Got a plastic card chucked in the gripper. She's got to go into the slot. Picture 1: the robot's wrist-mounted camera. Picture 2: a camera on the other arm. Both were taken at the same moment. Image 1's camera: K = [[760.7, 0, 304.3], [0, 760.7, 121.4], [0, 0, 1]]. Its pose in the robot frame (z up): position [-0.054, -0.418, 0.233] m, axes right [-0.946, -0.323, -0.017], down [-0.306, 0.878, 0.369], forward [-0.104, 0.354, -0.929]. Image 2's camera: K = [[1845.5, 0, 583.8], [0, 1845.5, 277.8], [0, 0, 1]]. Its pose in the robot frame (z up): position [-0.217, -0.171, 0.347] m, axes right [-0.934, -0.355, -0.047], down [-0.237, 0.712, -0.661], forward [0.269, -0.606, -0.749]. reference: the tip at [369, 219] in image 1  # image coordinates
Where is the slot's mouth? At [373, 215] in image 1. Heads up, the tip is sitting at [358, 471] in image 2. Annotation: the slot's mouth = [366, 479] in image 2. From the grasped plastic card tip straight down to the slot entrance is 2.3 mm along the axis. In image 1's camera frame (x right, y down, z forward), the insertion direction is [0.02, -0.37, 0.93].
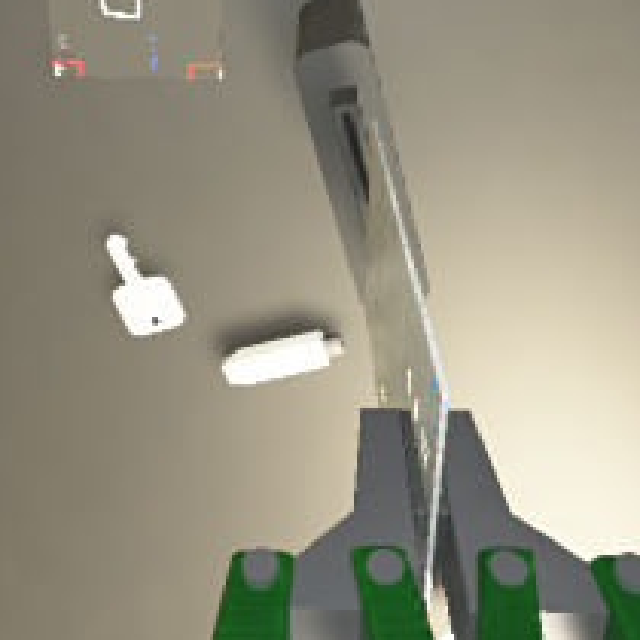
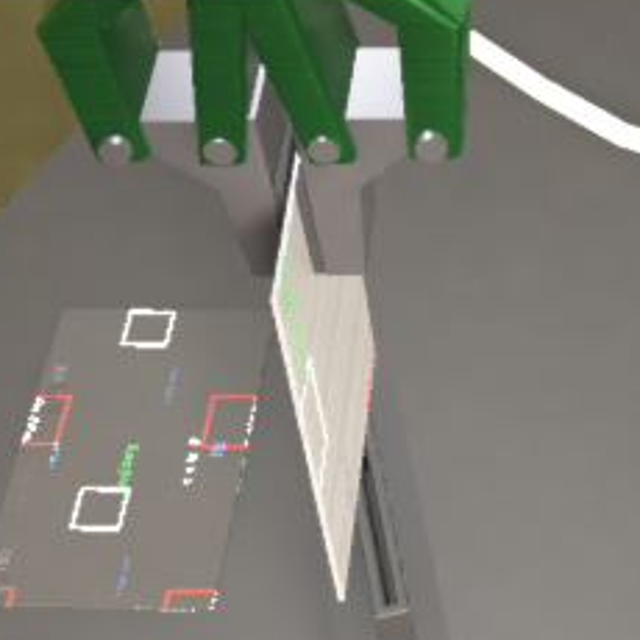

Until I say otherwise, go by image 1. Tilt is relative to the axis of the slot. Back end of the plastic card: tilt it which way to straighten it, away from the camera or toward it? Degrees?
Toward the camera, 3°
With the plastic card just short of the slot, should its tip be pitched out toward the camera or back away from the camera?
Back away from the camera
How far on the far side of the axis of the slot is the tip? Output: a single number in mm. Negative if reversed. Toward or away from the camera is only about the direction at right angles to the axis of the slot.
-0.2
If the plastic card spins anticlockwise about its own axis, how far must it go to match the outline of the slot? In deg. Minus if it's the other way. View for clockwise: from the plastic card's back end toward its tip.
15
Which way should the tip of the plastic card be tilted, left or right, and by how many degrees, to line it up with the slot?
Right, 2 degrees
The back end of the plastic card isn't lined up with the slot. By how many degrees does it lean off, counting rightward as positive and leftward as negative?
+2°
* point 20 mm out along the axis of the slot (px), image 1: [379, 259]
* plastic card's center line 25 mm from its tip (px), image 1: [381, 282]
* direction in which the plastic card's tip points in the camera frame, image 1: [-0.02, -0.41, 0.91]
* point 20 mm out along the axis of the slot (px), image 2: [350, 414]
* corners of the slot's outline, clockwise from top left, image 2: [341, 371], [349, 370], [393, 598], [384, 600]
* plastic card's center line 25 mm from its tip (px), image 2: [343, 393]
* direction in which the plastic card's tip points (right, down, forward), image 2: [0.01, 0.63, 0.78]
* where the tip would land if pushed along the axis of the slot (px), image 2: [359, 479]
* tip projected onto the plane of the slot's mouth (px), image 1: [368, 215]
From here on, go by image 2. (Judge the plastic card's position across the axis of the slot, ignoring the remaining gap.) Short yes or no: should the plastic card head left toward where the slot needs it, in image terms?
No
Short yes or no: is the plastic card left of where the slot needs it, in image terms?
Yes
